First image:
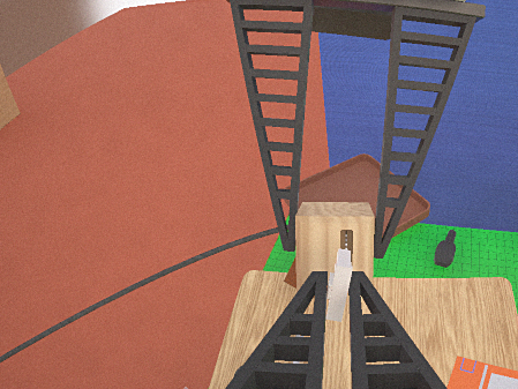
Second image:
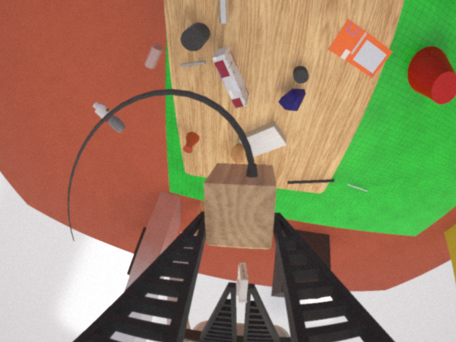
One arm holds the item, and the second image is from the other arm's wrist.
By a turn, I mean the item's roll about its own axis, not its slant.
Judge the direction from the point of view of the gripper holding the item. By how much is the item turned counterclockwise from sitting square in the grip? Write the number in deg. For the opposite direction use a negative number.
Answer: -10
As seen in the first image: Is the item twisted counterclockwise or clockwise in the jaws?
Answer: Clockwise
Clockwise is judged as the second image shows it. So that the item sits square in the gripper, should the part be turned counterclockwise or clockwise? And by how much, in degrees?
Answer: 10° clockwise
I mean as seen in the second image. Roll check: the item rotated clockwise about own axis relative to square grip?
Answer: No
